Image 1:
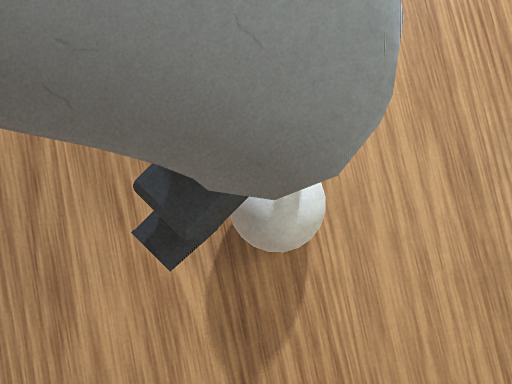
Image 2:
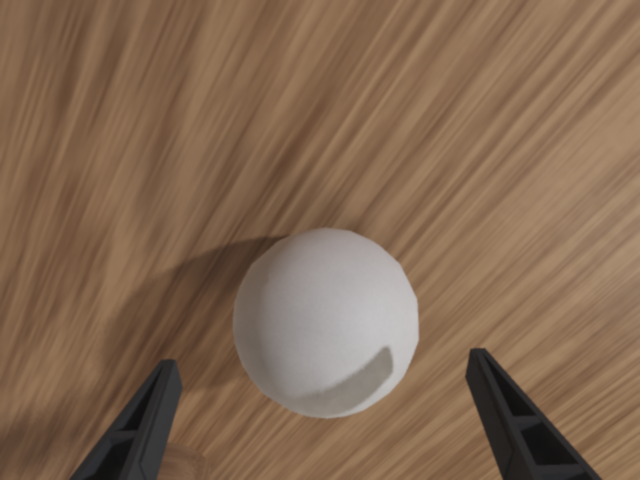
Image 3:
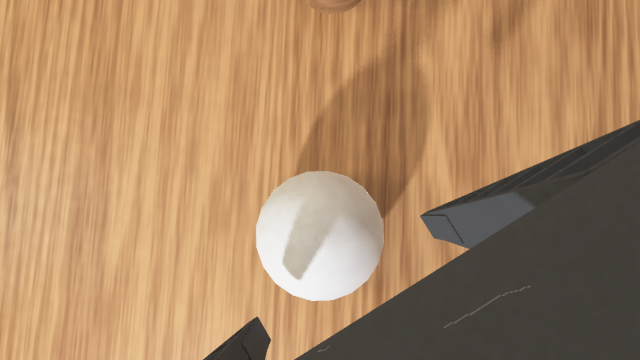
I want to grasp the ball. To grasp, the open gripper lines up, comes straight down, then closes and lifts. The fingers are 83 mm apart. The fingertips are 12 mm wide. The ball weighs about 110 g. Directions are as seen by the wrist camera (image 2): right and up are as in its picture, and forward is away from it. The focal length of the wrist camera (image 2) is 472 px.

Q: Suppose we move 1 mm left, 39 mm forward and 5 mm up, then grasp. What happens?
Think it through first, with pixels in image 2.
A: Open fingertips: [206, 329] and [430, 321]
Their height above the table: 43 mm
Way in: clear.
The fingers overlap it by 28 mm from their tips.
Width at the pads: 68 mm
Once gripped, the pads press on it about 10° from head-on.
Weight: about 110 g
Center of mass: [325, 319], 4 mm horizontally from the middle of where it's gripped
The pads can hold that.
Answer: It's held firmly, and lifts cleanly.
